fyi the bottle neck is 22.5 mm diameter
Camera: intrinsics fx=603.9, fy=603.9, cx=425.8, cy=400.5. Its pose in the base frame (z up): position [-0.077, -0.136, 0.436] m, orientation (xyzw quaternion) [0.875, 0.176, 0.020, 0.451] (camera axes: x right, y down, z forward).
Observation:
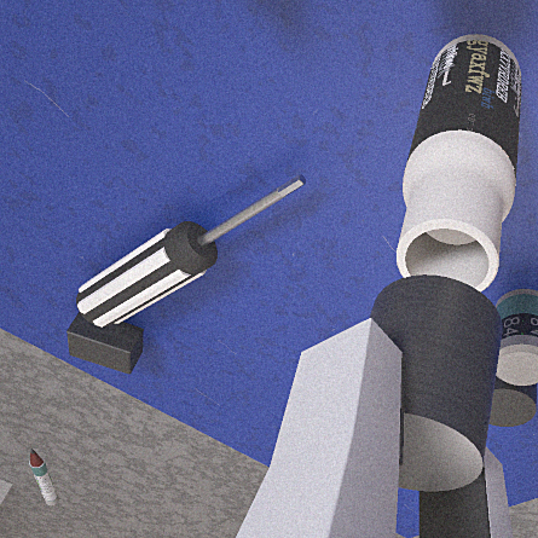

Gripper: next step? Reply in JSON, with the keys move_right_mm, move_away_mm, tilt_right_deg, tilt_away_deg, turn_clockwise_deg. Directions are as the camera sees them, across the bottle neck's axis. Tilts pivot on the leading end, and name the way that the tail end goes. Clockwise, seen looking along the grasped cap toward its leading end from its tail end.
{"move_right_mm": 0.1, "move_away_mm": -1.7, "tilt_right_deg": 3, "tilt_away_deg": -2, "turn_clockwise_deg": 0}
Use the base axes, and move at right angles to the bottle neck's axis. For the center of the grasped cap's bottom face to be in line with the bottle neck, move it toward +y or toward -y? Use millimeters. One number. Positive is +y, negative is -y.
1.7
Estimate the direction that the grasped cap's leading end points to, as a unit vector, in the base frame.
[0.04, 0.05, -1.00]
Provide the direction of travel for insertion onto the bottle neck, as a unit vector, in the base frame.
[0.00, 0.00, -1.00]
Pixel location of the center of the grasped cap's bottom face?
(437,322)
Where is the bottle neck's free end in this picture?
(446,263)
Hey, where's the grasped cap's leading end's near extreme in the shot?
(444,275)
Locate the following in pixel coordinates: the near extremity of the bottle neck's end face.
(453,223)
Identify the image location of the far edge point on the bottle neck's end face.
(441,299)
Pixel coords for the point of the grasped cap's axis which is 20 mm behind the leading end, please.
(418,401)
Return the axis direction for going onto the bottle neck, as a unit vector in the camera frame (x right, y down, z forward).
[0.12, -0.80, 0.59]
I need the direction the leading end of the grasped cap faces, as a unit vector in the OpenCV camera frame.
[0.18, -0.81, 0.56]
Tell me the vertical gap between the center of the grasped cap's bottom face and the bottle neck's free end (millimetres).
16.4
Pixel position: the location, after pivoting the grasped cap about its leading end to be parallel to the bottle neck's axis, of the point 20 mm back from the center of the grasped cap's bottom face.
(424,400)
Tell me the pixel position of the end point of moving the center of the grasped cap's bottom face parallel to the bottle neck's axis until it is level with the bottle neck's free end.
(445,269)
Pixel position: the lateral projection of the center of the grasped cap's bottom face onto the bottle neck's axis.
(438,317)
